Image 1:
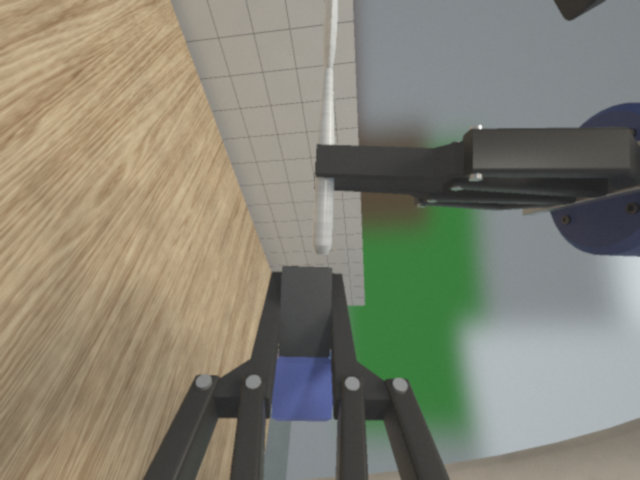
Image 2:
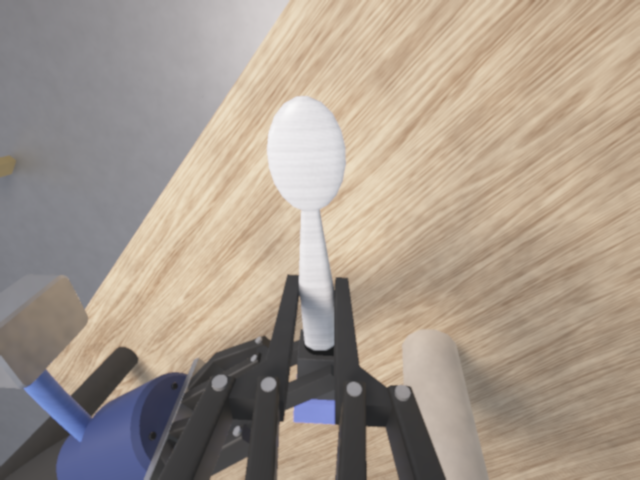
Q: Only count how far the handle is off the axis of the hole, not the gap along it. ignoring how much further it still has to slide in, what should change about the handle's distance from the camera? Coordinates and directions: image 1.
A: make it farther
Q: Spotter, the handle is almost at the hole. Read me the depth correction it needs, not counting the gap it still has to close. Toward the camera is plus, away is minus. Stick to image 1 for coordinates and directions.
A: -2 mm
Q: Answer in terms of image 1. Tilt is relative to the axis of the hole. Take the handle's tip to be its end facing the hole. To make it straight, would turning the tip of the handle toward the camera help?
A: Yes
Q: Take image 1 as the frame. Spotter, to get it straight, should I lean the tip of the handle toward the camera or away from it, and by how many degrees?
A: Toward the camera, 5.7°
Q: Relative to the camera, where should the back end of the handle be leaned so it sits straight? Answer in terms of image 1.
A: Away from the camera
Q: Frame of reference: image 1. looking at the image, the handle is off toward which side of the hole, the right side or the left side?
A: the right side
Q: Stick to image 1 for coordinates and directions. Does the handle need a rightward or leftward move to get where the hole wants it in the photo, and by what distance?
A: Leftward, 6 mm
